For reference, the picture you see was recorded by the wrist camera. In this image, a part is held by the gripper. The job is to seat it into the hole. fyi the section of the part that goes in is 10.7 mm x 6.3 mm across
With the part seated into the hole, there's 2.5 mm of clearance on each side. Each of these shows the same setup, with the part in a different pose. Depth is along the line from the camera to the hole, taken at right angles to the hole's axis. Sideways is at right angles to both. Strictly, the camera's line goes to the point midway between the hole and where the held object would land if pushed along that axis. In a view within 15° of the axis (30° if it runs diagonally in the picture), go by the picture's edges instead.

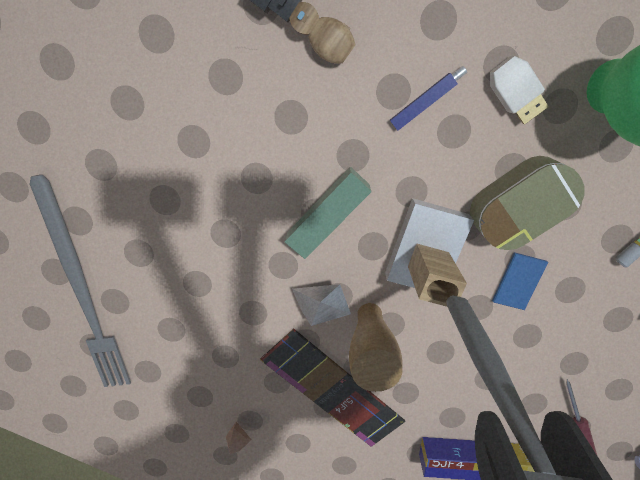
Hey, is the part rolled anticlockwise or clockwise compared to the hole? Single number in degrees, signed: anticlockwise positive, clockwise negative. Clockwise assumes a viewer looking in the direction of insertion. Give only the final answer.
8.6

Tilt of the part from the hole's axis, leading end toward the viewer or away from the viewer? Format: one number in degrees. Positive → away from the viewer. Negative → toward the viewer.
4.7

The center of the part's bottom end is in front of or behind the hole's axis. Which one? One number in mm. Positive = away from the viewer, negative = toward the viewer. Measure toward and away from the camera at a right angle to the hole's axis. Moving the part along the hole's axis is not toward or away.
5

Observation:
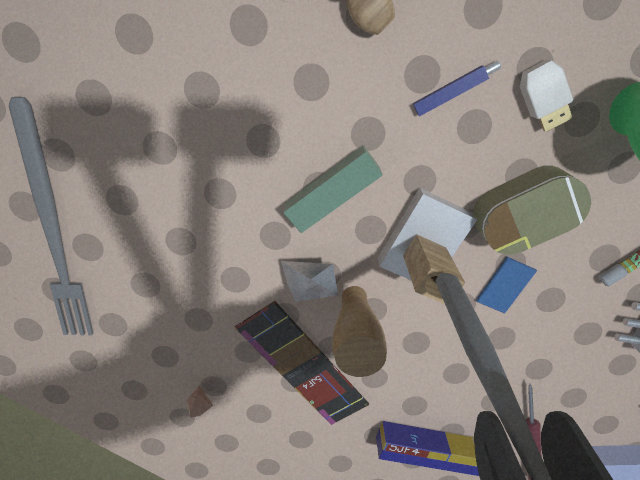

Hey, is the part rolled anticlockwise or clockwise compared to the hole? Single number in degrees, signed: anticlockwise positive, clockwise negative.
25.5

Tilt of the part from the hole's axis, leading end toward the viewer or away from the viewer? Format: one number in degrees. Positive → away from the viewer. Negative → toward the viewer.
0.0

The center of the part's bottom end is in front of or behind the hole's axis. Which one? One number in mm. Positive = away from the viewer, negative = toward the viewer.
-6

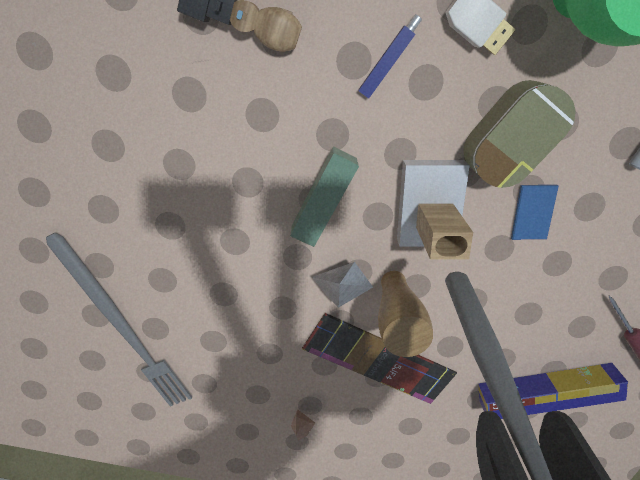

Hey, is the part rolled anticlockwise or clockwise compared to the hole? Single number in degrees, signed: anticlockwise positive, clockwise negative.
12.7

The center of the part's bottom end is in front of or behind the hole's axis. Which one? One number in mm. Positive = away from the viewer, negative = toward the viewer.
8

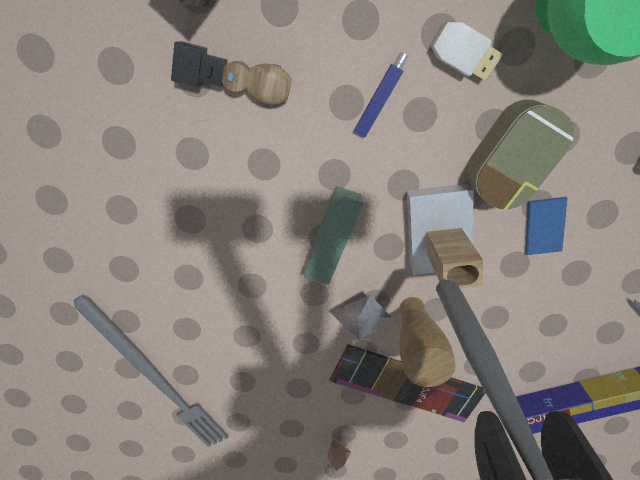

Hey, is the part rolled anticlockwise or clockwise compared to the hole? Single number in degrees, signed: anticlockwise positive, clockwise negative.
0.0

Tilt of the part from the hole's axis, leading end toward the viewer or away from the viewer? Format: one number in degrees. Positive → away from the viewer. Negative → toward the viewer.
2.2

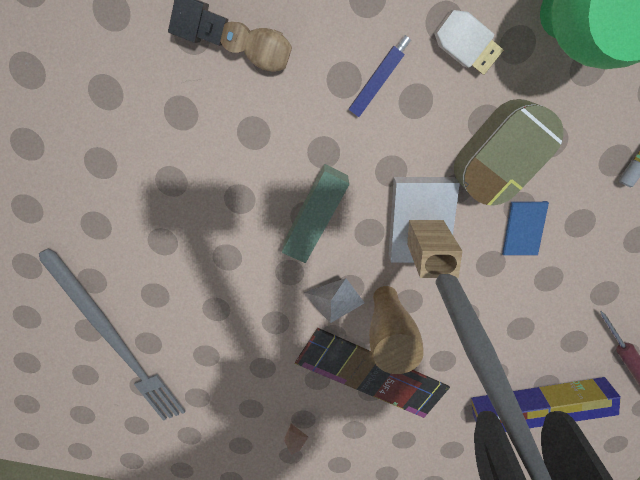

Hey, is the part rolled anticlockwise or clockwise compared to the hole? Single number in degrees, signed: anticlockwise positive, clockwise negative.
0.0

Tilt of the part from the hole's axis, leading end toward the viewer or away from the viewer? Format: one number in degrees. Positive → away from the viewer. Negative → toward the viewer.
0.0

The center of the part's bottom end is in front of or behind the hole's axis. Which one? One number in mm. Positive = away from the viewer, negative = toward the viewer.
2

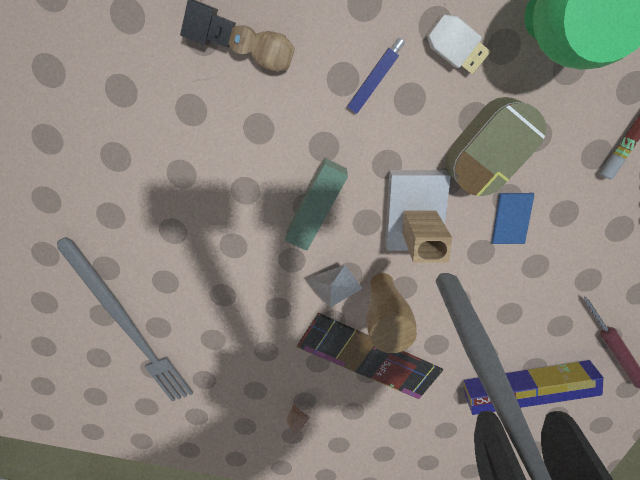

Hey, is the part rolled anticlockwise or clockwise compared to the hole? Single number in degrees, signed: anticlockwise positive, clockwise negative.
0.0

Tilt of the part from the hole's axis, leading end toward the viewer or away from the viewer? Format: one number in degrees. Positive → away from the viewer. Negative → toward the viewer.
0.0

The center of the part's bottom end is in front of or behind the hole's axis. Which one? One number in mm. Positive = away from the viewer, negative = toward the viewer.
0
